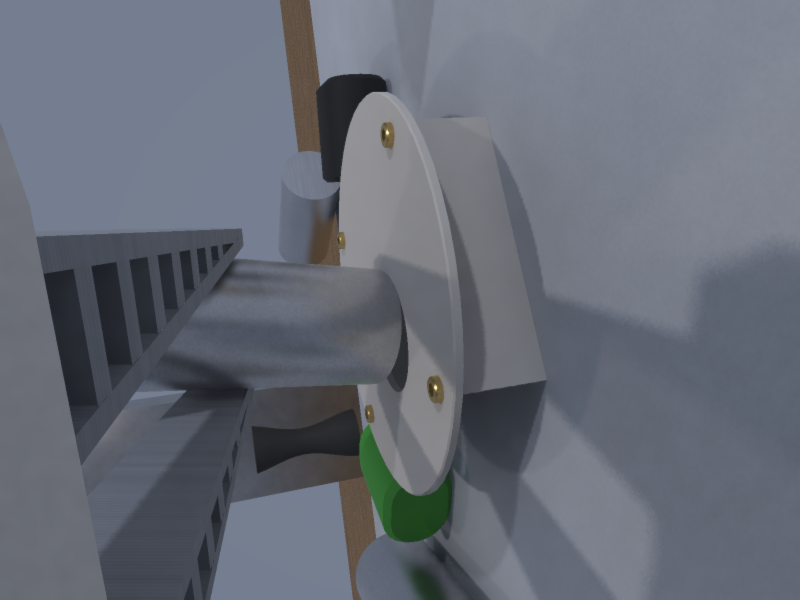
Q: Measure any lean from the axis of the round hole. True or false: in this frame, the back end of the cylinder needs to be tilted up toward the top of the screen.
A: False

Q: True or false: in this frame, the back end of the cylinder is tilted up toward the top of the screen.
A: True

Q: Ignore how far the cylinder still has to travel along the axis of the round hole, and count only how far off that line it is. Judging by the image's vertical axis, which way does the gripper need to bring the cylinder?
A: Down

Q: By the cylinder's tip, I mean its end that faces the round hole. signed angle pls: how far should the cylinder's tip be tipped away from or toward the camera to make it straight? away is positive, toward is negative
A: -14.1°

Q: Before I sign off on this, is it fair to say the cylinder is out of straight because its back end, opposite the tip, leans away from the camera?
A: No
